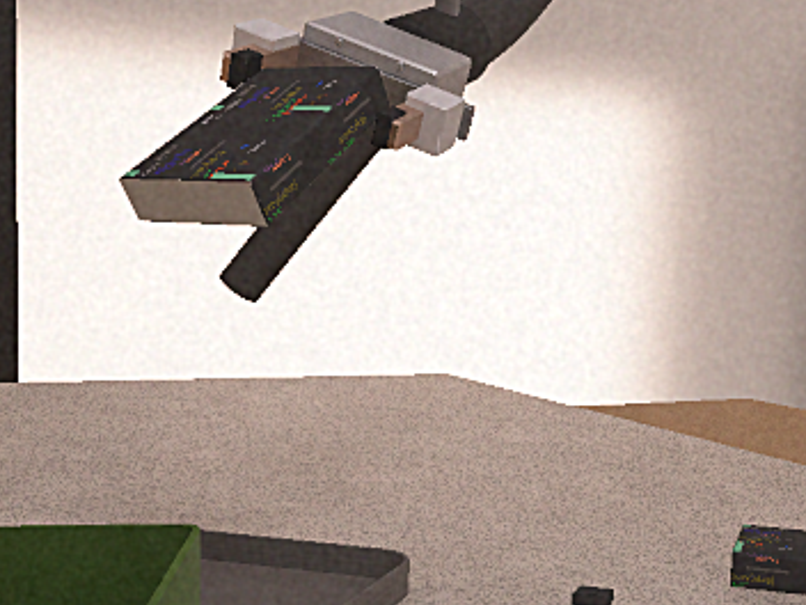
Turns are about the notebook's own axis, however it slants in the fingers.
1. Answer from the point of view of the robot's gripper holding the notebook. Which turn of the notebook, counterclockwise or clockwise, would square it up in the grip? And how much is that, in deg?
Counterclockwise, 23.0 degrees
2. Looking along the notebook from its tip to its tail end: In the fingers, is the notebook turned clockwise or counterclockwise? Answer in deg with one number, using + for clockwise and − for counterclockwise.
-23.0
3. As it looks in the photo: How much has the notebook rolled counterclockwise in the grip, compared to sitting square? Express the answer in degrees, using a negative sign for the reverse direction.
+23.0
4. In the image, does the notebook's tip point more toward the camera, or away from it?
Toward
